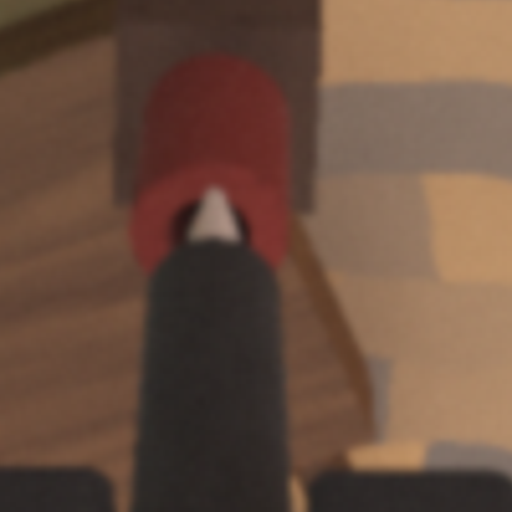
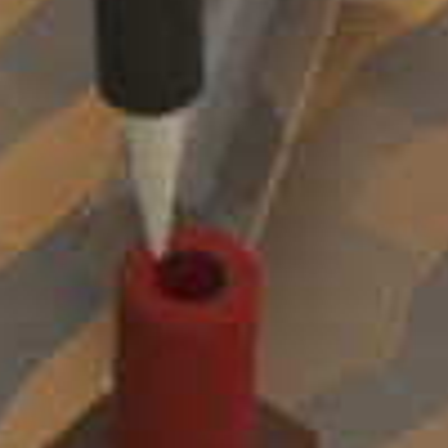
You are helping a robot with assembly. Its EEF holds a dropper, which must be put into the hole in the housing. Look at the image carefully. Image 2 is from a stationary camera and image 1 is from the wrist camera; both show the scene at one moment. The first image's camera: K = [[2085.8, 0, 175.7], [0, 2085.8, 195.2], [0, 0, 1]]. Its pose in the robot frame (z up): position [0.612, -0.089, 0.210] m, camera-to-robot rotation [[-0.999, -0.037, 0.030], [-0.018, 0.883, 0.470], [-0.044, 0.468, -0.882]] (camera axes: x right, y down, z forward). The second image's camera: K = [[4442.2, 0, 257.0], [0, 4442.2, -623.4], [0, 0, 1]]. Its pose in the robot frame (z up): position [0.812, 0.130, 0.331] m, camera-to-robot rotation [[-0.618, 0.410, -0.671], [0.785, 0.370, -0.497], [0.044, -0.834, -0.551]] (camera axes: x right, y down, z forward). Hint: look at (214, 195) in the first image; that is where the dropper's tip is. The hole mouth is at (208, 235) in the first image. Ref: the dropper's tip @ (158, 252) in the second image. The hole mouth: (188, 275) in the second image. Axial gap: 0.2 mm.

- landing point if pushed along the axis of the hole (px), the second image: (158, 253)

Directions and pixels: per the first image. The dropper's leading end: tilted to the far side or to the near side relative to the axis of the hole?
far side

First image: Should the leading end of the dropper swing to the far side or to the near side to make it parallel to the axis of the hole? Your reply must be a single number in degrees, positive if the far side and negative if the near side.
-5.7
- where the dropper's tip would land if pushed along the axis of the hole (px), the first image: (214, 194)
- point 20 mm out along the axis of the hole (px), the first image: (199, 396)
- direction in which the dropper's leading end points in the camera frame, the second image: [0.02, 0.87, 0.48]
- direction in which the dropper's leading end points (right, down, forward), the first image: [0.02, -0.38, 0.93]
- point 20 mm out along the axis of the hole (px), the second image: (198, 82)

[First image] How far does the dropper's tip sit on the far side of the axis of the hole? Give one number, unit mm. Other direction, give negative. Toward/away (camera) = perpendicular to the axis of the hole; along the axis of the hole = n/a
-3

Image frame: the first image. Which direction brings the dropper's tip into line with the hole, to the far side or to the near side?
far side
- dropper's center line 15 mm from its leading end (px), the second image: (152, 98)

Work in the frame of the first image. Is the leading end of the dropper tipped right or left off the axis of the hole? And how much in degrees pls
left, 1.1 degrees

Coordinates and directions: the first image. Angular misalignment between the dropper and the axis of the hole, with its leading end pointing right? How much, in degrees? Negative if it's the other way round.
-1.1

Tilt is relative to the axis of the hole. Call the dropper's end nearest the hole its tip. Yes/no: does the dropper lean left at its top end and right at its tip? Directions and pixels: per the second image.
yes

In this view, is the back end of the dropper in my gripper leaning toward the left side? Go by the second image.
Yes
